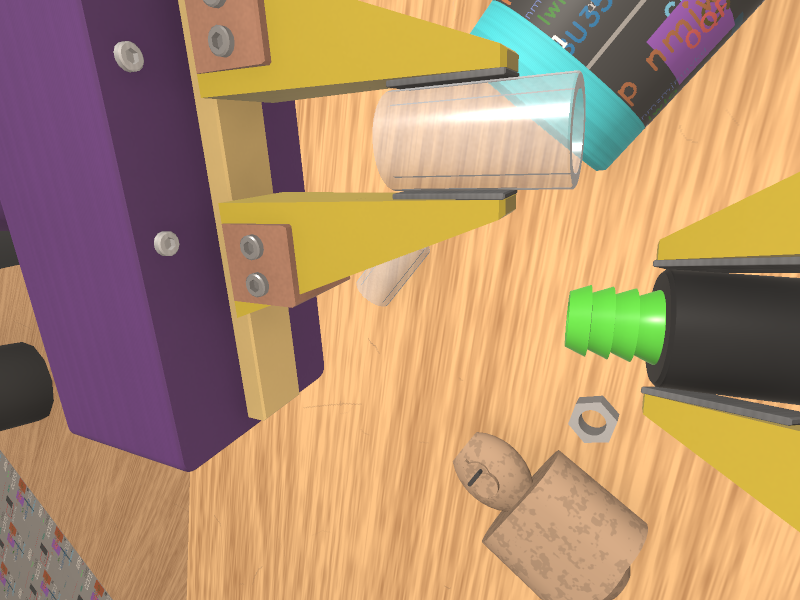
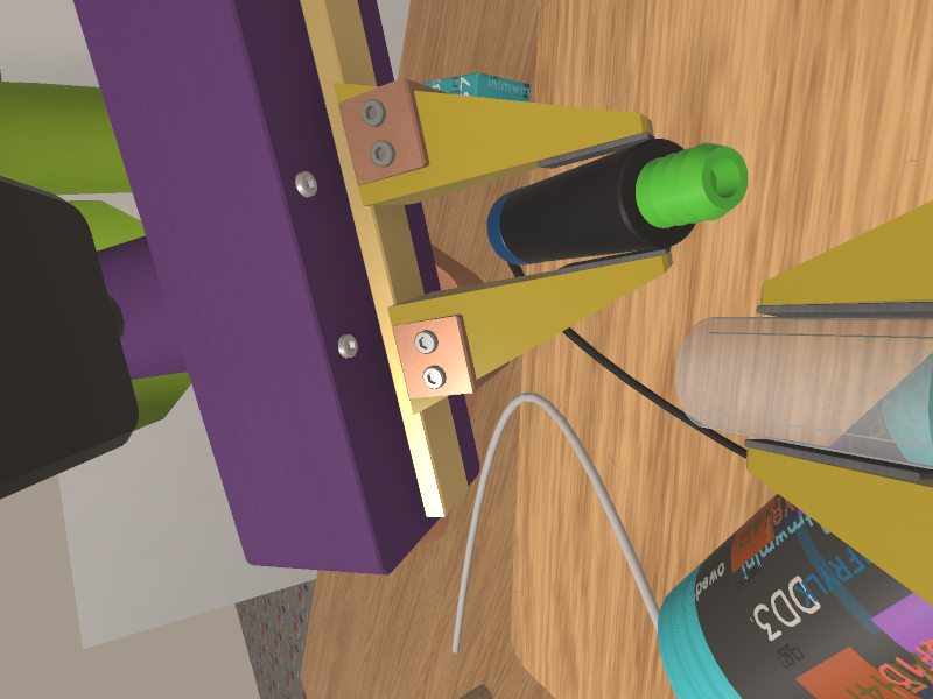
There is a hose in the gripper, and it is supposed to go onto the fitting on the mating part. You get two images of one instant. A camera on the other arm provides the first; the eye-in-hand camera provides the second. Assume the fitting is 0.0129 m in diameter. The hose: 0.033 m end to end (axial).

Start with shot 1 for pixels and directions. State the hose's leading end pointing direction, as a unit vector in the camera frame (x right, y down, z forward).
[0.90, 0.09, -0.43]
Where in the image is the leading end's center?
[578, 131]
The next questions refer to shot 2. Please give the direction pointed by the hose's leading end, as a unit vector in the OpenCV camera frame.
[-0.52, -0.05, 0.85]
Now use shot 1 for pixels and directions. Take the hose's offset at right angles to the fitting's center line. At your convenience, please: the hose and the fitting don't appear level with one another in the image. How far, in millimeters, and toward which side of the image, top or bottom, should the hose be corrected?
Toward the bottom, 31.6 mm
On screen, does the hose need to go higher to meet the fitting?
No
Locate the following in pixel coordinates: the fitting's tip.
[567, 318]
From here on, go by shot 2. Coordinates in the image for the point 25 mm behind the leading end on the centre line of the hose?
[883, 387]
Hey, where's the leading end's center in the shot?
[711, 372]
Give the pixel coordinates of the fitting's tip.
[725, 178]
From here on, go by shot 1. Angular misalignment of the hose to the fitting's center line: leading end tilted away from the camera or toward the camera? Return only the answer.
Toward
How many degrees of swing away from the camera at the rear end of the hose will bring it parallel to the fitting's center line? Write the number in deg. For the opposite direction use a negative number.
-9
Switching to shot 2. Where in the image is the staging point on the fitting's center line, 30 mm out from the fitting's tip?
[931, 127]
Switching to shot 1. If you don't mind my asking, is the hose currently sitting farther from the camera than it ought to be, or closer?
closer
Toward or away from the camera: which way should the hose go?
Away from the camera
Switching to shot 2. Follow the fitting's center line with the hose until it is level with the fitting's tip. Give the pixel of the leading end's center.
[704, 371]
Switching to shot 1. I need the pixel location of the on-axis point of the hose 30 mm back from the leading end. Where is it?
[410, 141]
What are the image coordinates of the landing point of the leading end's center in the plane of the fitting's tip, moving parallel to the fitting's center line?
[587, 131]
